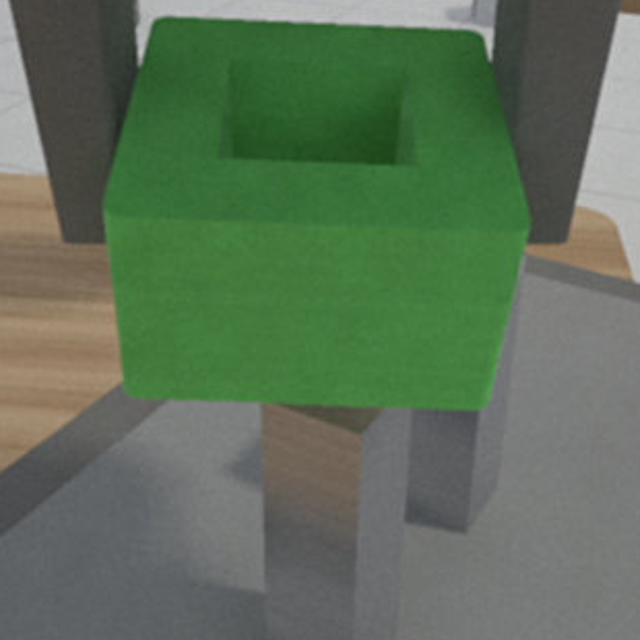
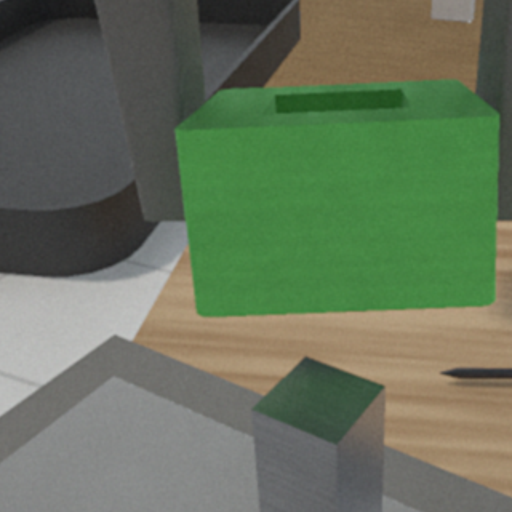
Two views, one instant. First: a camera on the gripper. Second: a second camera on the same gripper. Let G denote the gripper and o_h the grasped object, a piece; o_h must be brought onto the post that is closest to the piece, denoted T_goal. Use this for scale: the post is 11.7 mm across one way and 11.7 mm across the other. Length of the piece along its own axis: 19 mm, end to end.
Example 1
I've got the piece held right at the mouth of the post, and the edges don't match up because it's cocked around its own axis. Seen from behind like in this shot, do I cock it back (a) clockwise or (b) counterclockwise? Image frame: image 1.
a
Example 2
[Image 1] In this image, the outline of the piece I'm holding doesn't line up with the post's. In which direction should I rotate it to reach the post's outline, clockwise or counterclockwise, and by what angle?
Clockwise, 30.7°.
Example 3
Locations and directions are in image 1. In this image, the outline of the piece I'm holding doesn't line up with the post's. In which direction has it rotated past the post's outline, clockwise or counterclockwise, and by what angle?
Counterclockwise, 30.7°.
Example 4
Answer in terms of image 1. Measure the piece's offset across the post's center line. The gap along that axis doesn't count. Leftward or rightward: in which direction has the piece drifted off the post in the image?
Leftward
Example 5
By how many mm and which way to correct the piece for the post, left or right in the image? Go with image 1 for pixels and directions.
3.1 mm right
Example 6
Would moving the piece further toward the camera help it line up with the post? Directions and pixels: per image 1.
No
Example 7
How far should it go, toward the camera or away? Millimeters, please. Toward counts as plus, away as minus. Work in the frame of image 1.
-5.7 mm
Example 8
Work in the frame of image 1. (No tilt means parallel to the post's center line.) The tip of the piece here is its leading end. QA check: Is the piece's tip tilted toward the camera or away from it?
The tip is tilted 11.8° away from the camera.
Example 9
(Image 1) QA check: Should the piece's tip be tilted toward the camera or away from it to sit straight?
The tip should be tilted 11.8° toward the camera.
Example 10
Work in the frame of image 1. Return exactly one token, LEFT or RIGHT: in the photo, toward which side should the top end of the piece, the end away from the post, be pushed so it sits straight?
LEFT
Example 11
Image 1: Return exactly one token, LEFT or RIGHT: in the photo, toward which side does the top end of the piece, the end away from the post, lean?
RIGHT
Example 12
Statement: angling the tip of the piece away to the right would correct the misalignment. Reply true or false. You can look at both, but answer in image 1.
true
